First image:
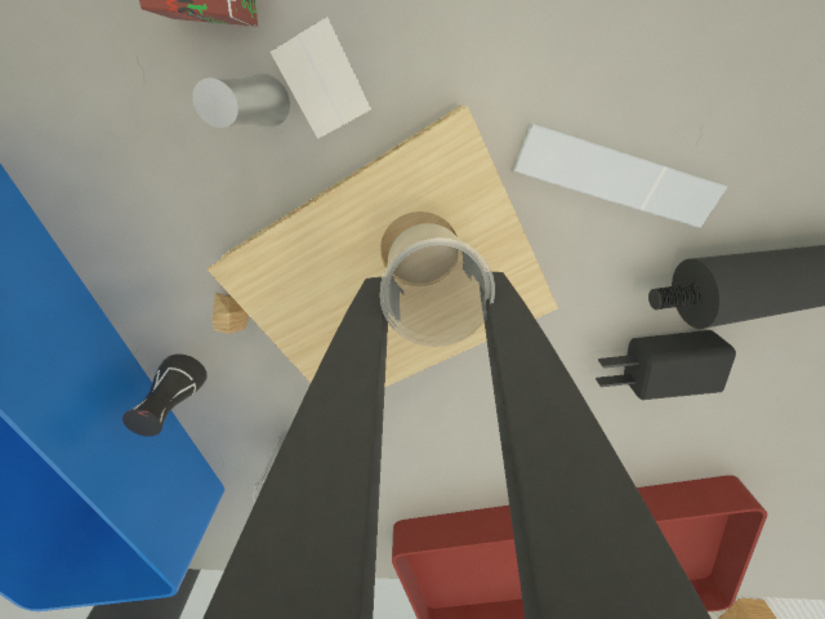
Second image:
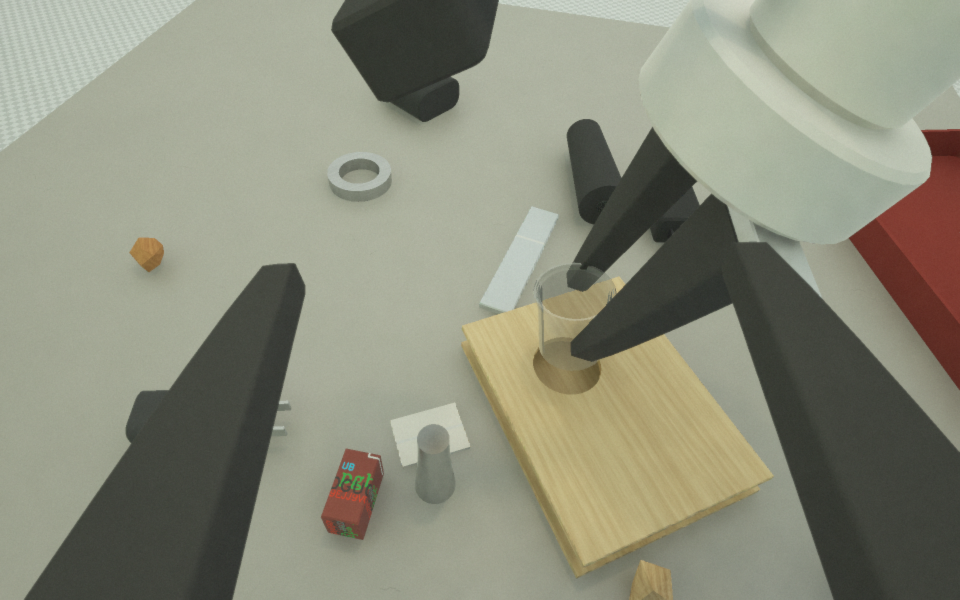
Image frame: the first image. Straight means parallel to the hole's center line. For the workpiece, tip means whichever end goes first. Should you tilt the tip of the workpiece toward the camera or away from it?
toward
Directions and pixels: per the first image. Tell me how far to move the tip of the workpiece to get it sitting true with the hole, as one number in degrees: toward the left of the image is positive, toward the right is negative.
-4°
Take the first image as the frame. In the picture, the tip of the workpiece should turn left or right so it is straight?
right
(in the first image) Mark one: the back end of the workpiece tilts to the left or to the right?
right
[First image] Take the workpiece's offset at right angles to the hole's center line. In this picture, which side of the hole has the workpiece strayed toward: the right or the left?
It has strayed toward the right.
